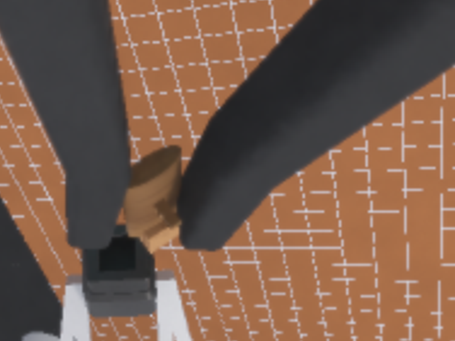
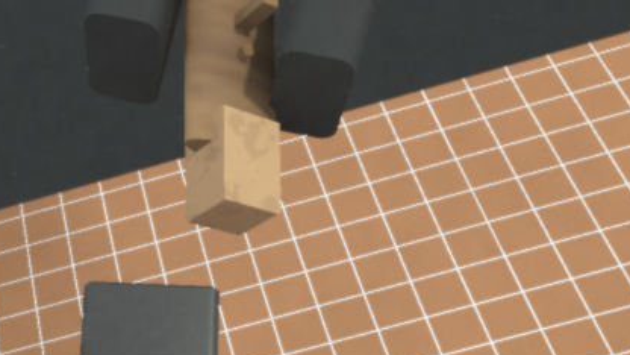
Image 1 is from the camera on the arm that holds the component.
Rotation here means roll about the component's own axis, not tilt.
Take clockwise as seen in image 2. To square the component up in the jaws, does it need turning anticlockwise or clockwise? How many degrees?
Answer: anticlockwise, 32.1 degrees
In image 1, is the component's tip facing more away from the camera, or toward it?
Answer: away
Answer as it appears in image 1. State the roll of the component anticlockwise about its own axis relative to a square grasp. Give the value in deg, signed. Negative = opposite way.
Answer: 32.1
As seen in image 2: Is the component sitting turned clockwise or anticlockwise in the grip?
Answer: clockwise
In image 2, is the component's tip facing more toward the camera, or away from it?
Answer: toward
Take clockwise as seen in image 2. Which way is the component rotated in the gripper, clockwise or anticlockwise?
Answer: clockwise
